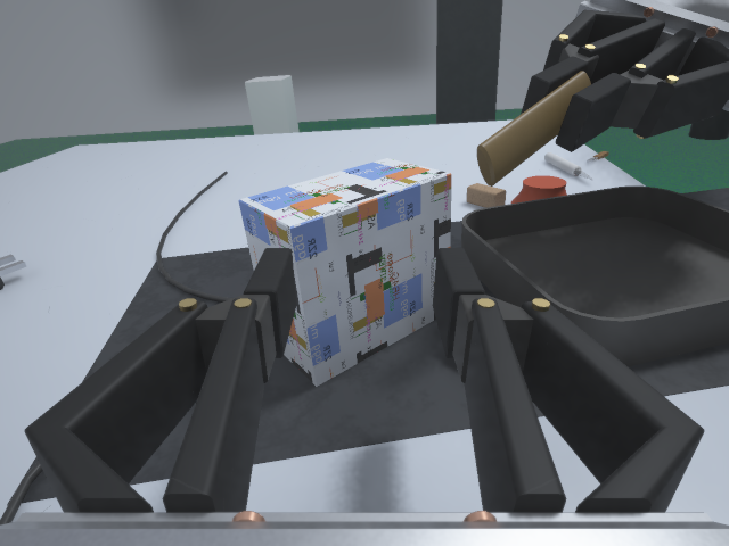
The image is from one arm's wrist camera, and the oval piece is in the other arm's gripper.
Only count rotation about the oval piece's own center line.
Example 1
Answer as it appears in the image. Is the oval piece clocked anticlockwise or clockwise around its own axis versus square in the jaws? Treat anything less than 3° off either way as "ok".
anticlockwise

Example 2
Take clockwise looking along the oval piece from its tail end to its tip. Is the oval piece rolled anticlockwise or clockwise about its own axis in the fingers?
clockwise

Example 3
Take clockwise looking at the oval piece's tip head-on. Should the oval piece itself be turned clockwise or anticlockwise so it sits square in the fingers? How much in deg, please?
clockwise, 28°

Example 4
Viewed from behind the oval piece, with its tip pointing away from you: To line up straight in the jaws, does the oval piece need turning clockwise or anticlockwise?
anticlockwise
